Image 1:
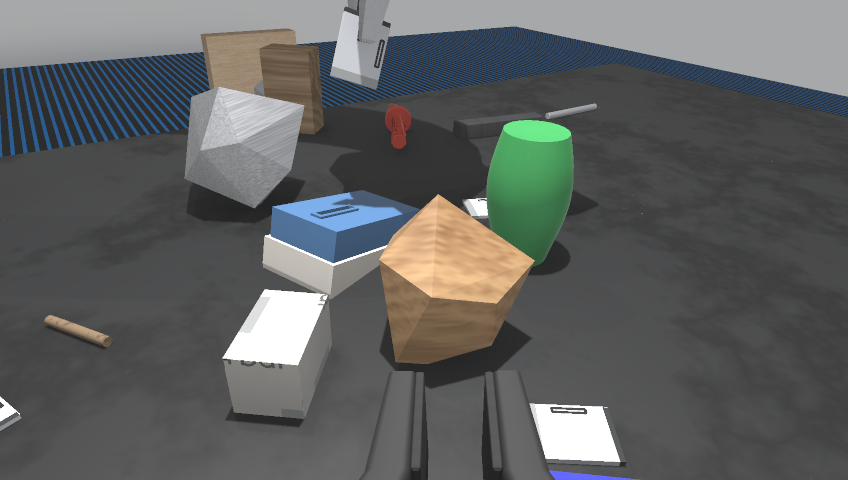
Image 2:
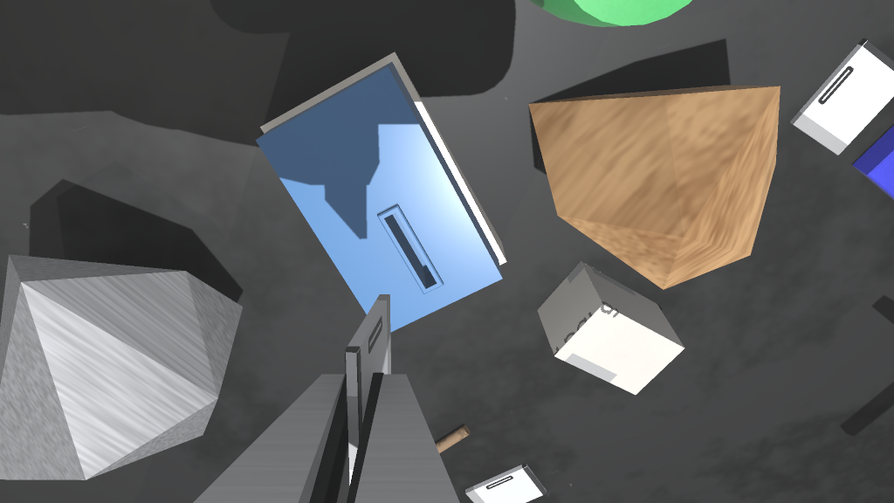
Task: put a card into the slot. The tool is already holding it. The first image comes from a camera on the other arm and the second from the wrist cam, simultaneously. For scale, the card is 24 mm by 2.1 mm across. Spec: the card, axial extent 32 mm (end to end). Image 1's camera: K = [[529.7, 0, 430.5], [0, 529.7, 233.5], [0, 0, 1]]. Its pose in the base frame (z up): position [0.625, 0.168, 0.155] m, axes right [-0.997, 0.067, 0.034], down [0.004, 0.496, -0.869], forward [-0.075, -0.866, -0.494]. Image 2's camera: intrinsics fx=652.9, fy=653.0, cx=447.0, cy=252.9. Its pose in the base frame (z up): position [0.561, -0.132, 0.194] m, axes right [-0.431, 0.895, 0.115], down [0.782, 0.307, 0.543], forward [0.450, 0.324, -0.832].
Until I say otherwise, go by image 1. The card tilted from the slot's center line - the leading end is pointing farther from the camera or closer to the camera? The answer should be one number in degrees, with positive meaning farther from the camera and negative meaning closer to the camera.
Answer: -8

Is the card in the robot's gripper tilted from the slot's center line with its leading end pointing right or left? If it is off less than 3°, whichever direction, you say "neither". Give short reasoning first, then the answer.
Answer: Leading end at (353, 82)
10 mm back along its center line: (358, 62)
If it were straight, that would be at (356, 61)
The difference has a component of 2.3 px right
At about 2.11 px/mm, that's 2.3 / 2.11 = 1.1 mm
Its rear end leans asin(1.1 / 10) = 6° that way, so its leading end points left
Final answer: left

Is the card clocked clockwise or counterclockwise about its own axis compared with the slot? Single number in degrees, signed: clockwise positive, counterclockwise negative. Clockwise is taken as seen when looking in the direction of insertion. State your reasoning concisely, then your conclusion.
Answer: Across its leading end, its midline runs from (330, 75) to (375, 89)
Matched to the slot, that would run from (337, 77) to (368, 88)
So it's rolled about 28° clockwise
Final answer: 28

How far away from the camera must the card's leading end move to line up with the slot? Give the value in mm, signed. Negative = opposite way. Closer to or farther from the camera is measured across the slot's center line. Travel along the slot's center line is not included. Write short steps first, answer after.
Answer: Image 1: leading end at (353, 82), slot at (335, 209)
Image 2: leading end at (386, 349), slot at (411, 251)
Let g be the gap along the axis, d the offset away from image 1's camera, and s the offset to the right in image 1
s ≈ 1.9 mm
In image 1 it looks 62.2 mm out along the axis: 0.96 g + 0.29 d = 62.2
In image 2 it looks -2.7 mm across the axis (right is positive): -0.97 d + 0.25 s = -2.7
Solving: g = 63.8 mm, d = 3.3 mm
Final answer: -3.3
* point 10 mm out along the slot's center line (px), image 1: (337, 191)
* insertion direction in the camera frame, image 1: [-0.16, 0.94, 0.31]
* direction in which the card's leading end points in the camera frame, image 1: [-0.24, 0.96, 0.17]
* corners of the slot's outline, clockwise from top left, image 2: (383, 218), (395, 212), (437, 283), (425, 289)
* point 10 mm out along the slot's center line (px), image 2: (409, 264)
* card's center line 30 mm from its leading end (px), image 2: (355, 416)
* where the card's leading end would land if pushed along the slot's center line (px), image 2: (403, 242)
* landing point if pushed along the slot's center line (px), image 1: (339, 208)
